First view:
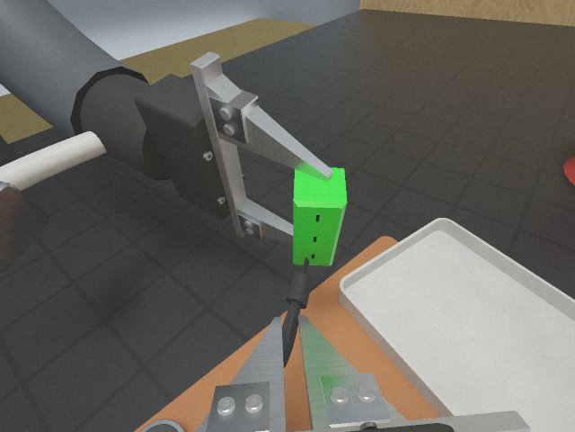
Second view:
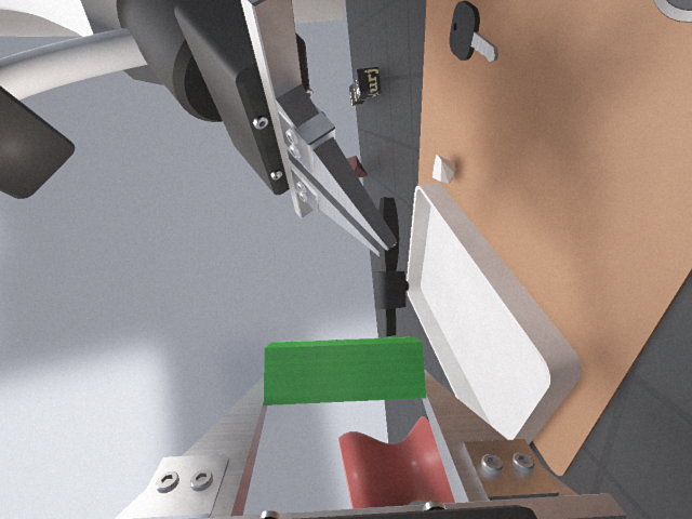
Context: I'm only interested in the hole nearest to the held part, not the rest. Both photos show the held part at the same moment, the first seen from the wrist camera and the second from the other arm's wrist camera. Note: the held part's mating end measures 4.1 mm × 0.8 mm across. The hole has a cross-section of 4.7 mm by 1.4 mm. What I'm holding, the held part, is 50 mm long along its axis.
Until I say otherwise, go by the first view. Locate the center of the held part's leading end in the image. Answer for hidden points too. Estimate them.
(307, 259)

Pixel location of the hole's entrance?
(312, 256)

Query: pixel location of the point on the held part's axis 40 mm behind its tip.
(286, 341)

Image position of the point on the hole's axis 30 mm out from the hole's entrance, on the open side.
(313, 317)

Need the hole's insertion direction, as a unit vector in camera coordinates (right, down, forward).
[0.03, -0.81, 0.58]

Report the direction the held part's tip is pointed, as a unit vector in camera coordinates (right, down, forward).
[0.25, -0.78, 0.57]

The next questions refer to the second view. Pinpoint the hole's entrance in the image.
(385, 338)

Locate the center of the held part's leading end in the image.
(391, 335)

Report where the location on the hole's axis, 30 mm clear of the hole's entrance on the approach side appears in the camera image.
(381, 258)

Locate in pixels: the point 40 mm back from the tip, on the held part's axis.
(388, 225)

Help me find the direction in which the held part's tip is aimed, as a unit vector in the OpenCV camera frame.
[0.03, 1.00, 0.01]

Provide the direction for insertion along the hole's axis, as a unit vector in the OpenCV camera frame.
[0.03, 0.98, -0.20]

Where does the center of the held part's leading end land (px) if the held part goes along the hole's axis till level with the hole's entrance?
(391, 337)

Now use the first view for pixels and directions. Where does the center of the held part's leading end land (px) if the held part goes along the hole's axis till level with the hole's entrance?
(307, 258)

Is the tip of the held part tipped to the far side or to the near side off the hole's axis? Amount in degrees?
far side, 1°

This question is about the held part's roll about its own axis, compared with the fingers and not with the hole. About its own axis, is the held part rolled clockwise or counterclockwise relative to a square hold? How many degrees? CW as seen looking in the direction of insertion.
Hard to tell from this view: probably between 3° counterclockwise and 31° counterclockwise. A closer look or another angle would help.

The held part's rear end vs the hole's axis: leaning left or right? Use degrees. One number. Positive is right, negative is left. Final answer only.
-12

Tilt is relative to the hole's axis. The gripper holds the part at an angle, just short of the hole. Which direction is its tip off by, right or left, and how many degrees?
Right, 12 degrees

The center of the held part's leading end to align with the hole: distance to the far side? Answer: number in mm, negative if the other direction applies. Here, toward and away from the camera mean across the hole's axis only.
-1.6

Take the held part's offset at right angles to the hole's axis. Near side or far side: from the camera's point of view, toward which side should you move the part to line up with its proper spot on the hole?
Near side

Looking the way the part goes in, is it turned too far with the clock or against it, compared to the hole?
Against it

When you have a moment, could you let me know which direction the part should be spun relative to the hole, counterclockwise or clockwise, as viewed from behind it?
Clockwise

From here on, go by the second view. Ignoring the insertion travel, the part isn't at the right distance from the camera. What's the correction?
Move it farther from the camera.

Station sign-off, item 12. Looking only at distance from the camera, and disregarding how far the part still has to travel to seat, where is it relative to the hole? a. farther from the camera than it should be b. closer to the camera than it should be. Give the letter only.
b
